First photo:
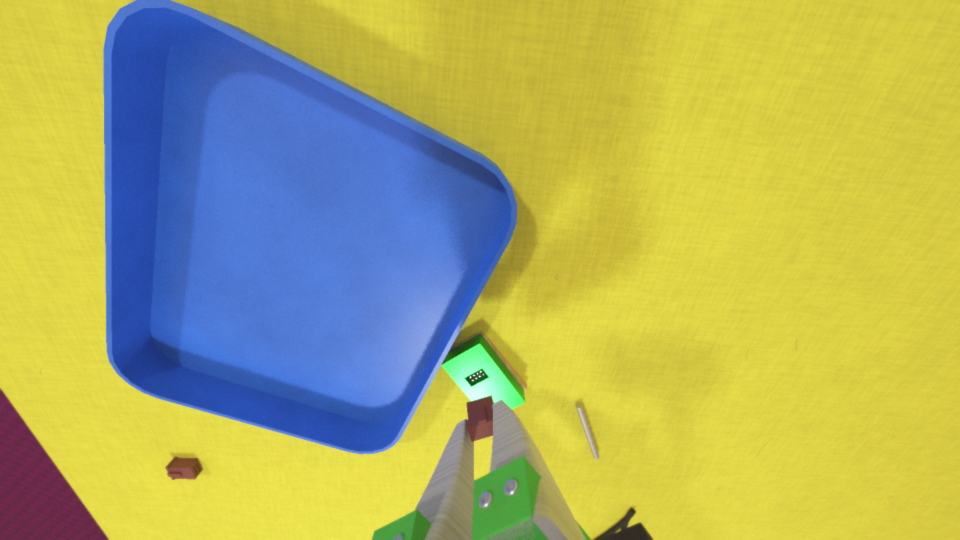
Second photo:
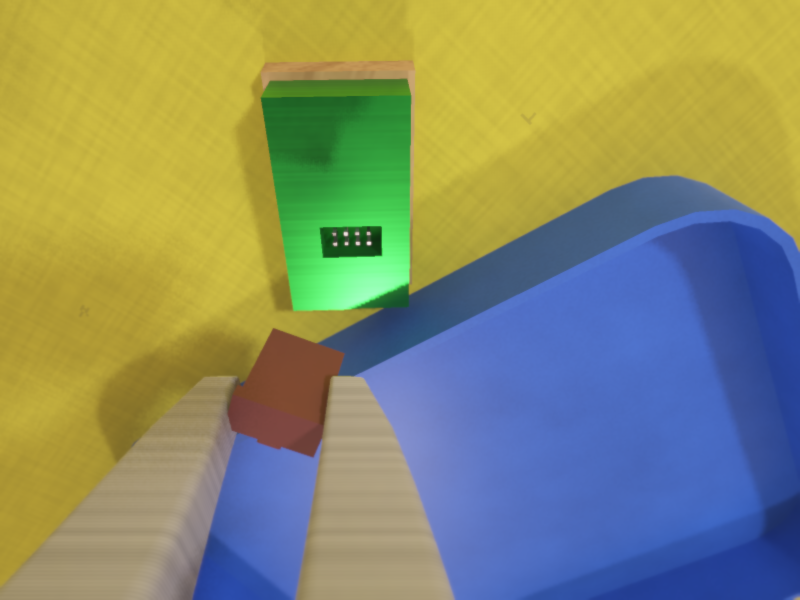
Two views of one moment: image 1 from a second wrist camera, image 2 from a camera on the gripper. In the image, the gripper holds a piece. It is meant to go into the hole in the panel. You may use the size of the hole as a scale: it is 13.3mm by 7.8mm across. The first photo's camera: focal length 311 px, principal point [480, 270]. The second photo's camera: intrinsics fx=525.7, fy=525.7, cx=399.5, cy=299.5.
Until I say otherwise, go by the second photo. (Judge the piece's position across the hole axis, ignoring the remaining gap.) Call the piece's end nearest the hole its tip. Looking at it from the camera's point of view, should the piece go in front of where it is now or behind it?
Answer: front
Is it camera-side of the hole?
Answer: No.
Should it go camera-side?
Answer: Yes.
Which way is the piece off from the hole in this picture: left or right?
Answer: left
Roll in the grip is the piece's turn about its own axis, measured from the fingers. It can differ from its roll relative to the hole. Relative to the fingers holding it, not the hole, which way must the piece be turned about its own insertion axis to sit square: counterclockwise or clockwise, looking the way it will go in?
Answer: Counterclockwise
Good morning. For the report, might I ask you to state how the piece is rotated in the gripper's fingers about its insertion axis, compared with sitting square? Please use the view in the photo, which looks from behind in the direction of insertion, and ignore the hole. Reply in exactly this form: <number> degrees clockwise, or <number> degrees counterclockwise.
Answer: 20.3 degrees clockwise
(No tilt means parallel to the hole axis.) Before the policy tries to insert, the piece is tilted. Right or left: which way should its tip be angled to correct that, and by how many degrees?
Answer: Left, 9.9 degrees
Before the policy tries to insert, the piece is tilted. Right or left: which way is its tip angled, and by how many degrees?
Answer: Right, 9.9 degrees
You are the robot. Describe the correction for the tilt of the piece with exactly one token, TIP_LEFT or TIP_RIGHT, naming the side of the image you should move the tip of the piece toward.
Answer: TIP_LEFT
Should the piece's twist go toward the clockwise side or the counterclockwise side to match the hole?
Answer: counterclockwise
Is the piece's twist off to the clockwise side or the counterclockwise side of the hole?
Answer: clockwise
